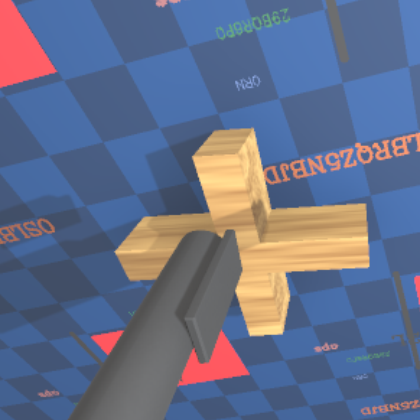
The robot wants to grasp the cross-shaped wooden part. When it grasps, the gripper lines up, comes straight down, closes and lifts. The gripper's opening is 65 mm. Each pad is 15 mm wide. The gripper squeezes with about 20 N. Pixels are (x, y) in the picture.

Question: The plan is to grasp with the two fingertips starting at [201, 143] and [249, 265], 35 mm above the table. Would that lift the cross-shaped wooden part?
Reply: No
